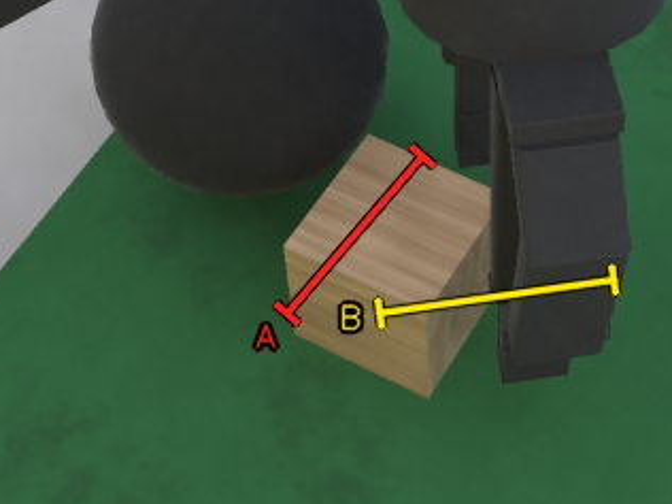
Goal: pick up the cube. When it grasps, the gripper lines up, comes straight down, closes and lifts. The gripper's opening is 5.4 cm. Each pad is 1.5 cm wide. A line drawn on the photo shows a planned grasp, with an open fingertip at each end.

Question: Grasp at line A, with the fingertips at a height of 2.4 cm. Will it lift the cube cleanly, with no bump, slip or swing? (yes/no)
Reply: yes
